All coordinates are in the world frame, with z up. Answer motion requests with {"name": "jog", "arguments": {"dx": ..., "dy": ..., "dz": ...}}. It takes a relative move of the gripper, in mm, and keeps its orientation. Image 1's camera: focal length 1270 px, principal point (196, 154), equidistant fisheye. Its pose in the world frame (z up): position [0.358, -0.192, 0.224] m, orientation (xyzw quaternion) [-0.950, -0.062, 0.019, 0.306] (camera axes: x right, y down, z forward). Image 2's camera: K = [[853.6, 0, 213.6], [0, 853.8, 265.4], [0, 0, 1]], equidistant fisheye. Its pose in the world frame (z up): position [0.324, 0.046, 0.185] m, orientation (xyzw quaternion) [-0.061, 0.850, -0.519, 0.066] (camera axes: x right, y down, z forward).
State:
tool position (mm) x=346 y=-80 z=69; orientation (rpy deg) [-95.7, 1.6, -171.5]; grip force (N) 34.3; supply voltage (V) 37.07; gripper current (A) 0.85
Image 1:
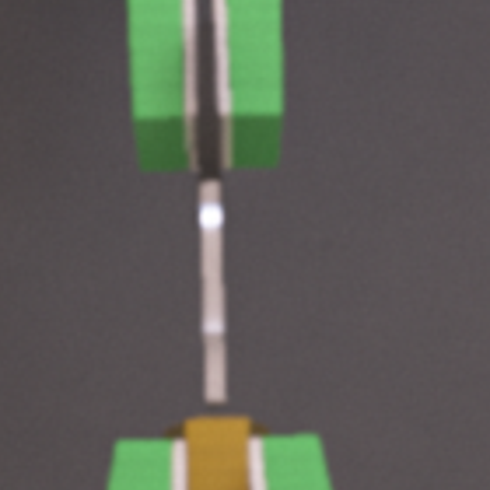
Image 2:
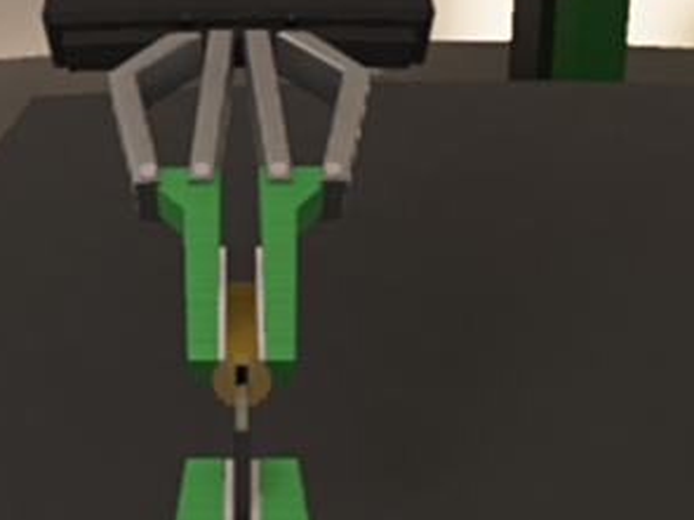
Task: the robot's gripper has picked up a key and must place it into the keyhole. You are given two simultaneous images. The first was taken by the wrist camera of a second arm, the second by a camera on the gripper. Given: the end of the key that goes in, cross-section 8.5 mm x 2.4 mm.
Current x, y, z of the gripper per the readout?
x=346 y=-80 z=69
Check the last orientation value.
[-95.7, 1.6, -171.5]
